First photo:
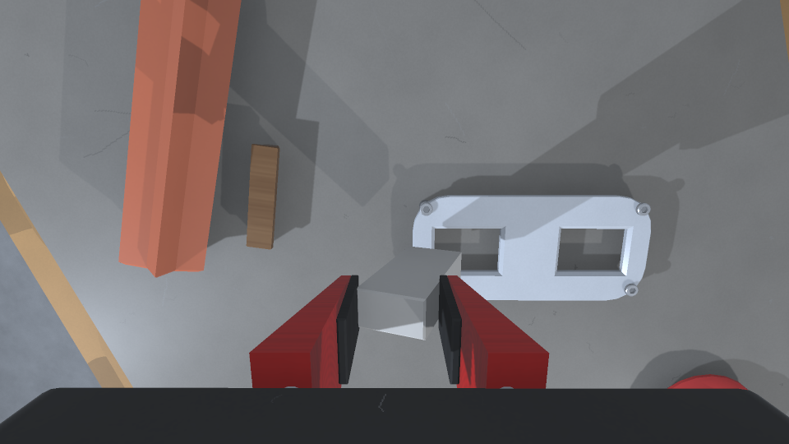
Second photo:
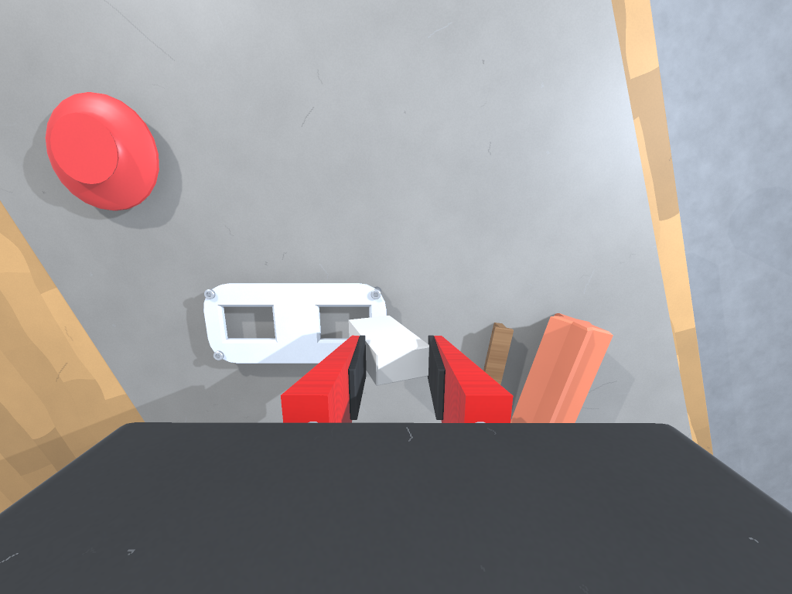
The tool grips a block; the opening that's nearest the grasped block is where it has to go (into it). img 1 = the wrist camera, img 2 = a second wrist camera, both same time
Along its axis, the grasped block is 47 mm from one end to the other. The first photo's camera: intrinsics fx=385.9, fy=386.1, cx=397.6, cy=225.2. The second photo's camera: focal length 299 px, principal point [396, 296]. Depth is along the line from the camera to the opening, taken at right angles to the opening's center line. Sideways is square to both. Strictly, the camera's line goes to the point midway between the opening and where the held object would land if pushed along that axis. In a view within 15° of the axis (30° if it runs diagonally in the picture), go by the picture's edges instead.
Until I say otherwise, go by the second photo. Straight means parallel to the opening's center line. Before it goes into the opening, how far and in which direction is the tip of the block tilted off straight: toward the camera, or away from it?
9° away from the camera

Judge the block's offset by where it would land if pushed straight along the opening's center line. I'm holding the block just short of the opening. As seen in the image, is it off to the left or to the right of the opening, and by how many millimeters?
To the right, 13.7 mm

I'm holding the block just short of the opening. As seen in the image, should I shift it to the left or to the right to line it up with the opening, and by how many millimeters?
To the left, 13.7 mm

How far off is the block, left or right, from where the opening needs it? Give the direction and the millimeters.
13.7 mm right

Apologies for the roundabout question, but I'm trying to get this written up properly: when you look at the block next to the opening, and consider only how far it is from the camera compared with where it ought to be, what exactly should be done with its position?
Move it farther from the camera

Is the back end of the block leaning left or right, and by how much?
Right, 19°

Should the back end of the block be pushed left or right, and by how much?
Left, 19°

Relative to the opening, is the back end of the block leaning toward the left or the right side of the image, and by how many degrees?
Toward the right side, 19 degrees
